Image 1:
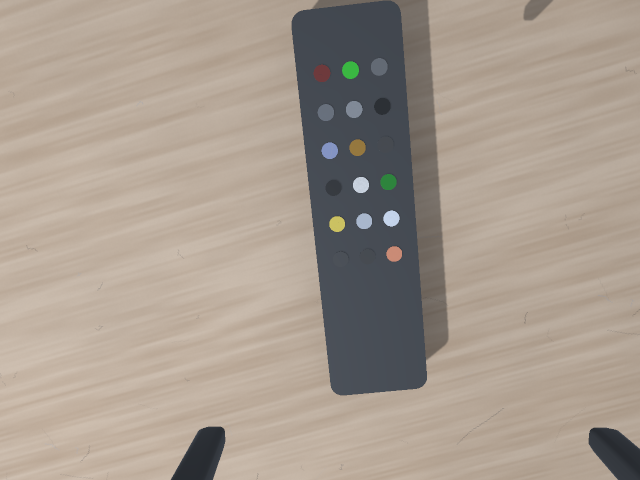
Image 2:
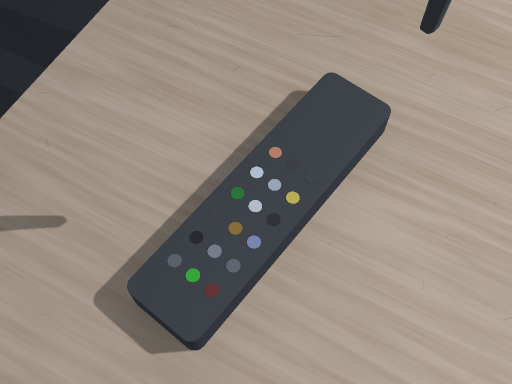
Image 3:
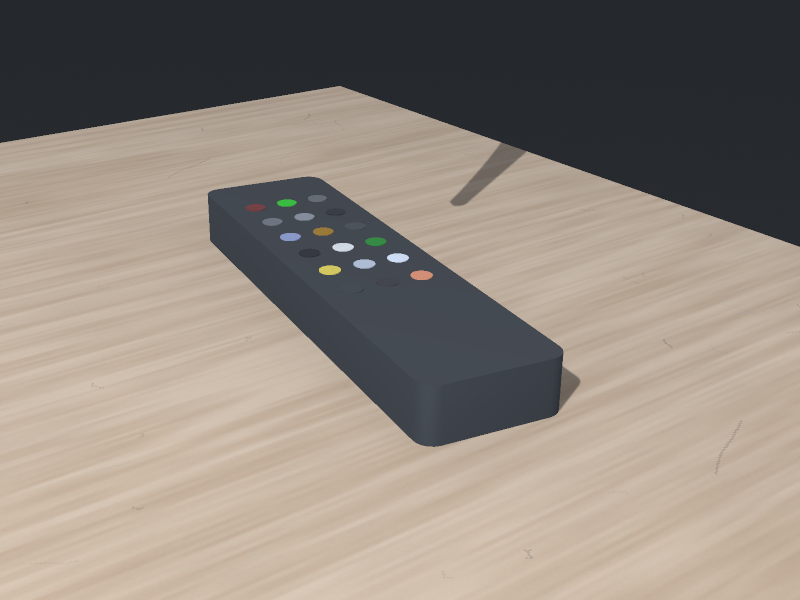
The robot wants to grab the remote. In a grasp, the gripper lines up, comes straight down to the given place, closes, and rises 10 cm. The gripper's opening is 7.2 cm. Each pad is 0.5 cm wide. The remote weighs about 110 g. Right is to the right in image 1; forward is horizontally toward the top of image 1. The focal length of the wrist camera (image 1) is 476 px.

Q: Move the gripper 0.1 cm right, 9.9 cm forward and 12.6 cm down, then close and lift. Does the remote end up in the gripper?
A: Yes.
